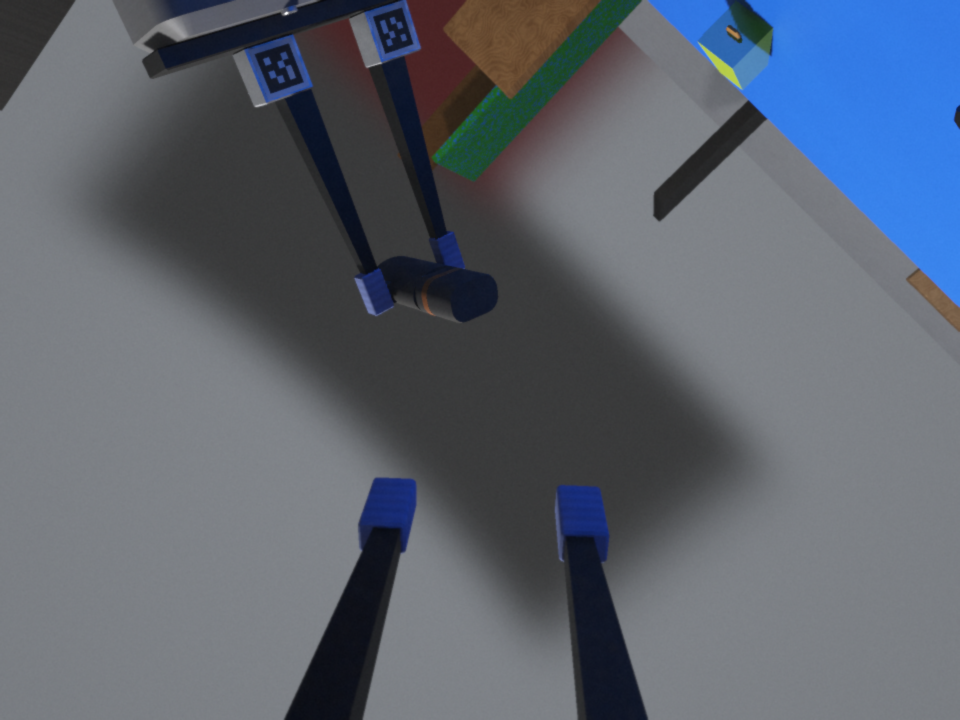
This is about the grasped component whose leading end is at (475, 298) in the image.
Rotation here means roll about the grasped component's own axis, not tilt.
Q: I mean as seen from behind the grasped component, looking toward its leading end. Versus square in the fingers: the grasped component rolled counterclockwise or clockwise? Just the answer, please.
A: Counterclockwise

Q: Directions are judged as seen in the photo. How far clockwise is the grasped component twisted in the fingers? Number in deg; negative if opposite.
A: 8

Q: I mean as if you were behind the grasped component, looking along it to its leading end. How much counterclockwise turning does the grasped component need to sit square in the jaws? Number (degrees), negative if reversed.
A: -8

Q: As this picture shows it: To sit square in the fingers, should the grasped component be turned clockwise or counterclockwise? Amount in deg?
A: 8 deg counterclockwise
